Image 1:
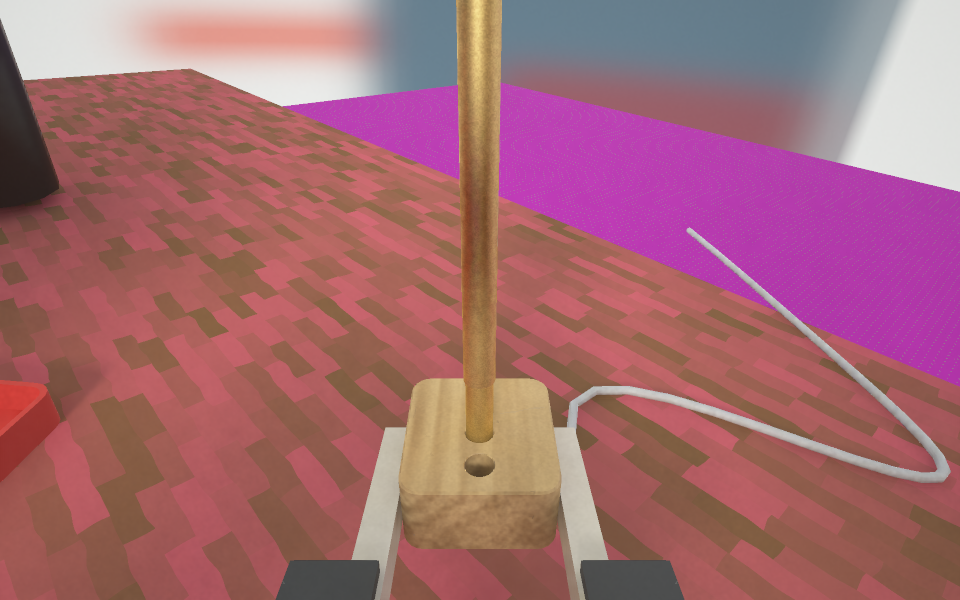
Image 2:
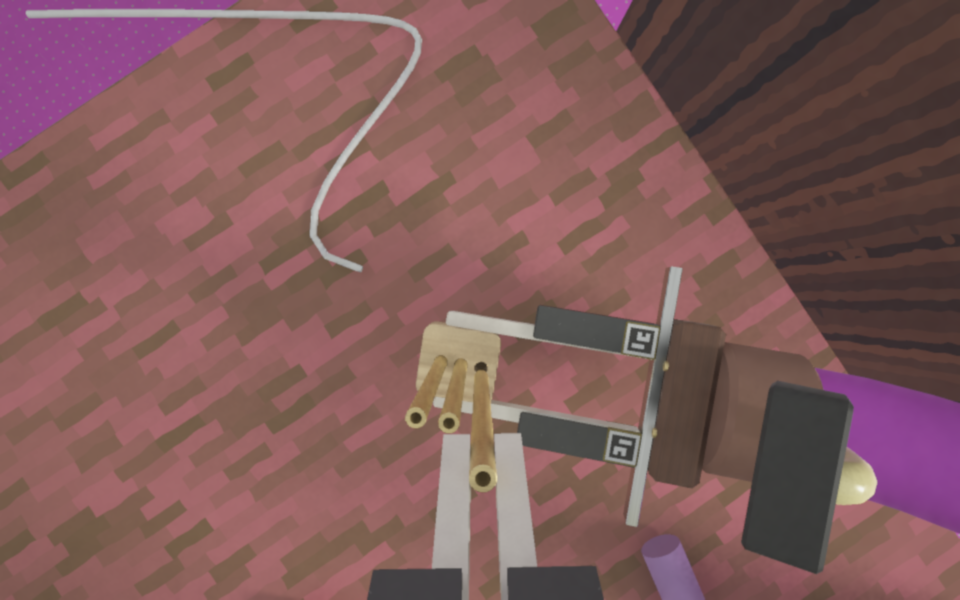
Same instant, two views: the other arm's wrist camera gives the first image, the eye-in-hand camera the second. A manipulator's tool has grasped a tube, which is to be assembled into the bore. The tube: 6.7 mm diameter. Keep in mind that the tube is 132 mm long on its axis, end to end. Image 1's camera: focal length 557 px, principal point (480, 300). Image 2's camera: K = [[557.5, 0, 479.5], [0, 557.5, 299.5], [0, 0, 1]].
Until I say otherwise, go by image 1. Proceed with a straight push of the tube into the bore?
Yes. It's lined up and straight, so guide it straight in.

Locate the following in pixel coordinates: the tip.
(479, 378)

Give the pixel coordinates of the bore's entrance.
(479, 464)

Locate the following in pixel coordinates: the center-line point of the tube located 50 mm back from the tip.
(479, 136)

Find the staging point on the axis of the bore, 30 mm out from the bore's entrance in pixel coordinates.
(479, 360)

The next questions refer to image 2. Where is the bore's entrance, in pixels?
(481, 368)

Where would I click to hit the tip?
(481, 377)

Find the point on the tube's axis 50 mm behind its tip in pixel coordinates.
(481, 401)

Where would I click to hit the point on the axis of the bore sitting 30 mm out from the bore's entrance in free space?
(481, 379)

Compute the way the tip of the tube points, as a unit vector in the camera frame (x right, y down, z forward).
[0.00, -0.04, 1.00]

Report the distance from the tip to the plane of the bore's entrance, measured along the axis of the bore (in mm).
25.3 mm

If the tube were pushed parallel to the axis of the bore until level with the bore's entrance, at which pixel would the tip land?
(481, 368)

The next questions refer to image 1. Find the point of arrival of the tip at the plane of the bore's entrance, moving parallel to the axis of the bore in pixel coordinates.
(479, 464)
